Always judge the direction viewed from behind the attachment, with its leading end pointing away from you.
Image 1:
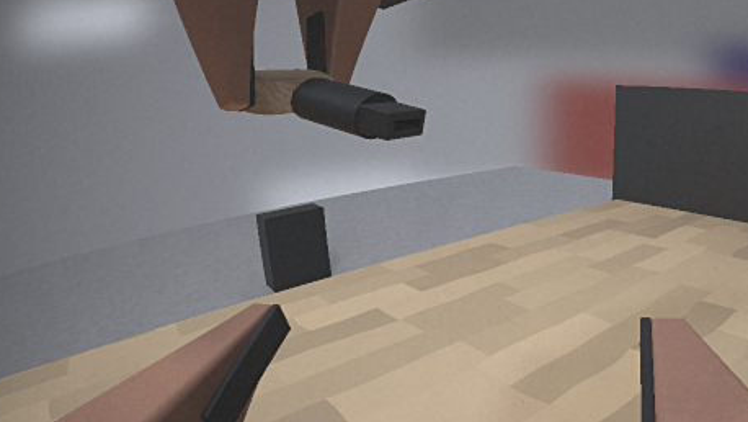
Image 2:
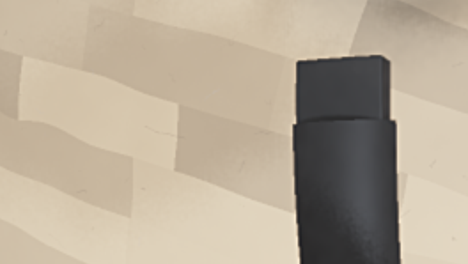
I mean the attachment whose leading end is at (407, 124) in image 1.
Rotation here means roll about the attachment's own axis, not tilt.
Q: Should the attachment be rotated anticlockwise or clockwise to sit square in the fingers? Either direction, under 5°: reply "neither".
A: Anticlockwise
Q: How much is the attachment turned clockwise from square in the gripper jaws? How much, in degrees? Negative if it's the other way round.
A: 6
